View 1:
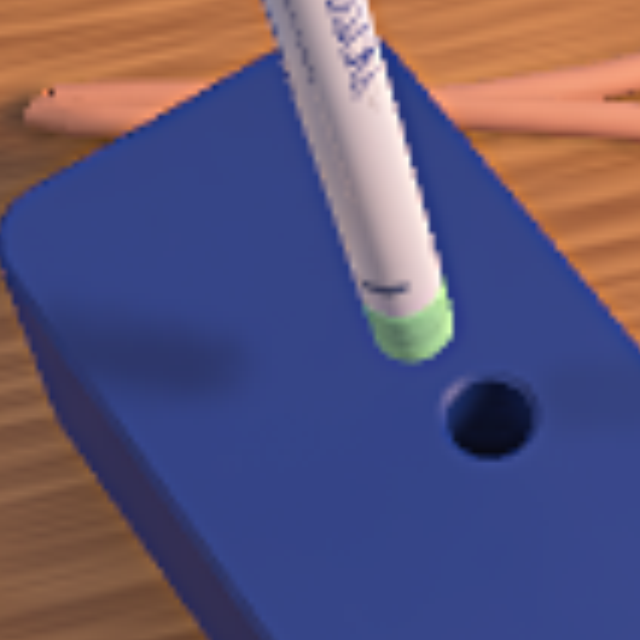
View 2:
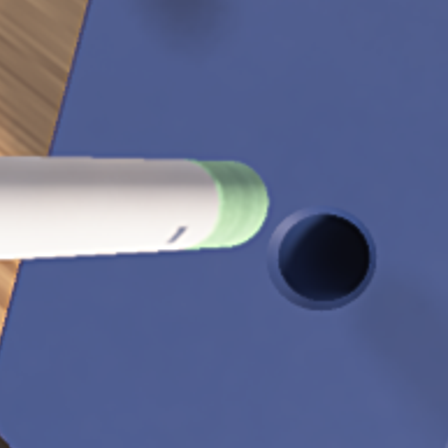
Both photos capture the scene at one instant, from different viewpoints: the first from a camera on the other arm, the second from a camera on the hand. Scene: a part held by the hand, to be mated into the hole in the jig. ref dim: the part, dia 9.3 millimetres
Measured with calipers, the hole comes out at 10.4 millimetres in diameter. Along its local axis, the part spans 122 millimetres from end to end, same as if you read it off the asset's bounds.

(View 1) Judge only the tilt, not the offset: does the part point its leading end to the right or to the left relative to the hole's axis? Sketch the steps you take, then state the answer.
Leading end at (414, 329)
50 mm back along its center line: (344, 101)
If it were straight, that would be at (390, 93)
The difference has a component of 46.4 px to the left
At about 10.16 px/mm, that's 46.4 / 10.16 = 4.6 mm
Its rear end leans asin(4.6 / 50) = 5° that way, so its leading end points to the right
=> right
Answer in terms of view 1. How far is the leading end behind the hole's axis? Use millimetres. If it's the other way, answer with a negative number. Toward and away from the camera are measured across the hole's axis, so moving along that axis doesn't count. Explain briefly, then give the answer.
View 1: leading end at (414, 329), hole at (489, 415)
View 2: leading end at (229, 203), hole at (320, 258)
Let g be the gap along the axis, d the offset away from view 1's camera, and s the offset to the right in view 1
s ≈ -8.0 mm
In view 1 it looks 10.4 mm out along the axis: 0.44 g + 0.9 d + 0.03 s = 10.4
In view 2 it looks 7.2 mm out along the axis: 0.33 g - 0.84 d - 0.43 s = 7.2
Solving: g = 18.5 mm, d = 2.8 mm
=> 2.8
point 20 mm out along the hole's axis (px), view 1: (485, 338)
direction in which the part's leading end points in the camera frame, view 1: [0.09, 0.49, 0.87]
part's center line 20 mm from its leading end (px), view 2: (138, 205)
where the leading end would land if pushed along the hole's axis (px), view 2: (291, 193)
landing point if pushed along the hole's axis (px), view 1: (421, 399)
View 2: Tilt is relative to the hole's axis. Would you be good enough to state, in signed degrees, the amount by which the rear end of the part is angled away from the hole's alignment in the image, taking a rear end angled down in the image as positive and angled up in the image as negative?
-4°
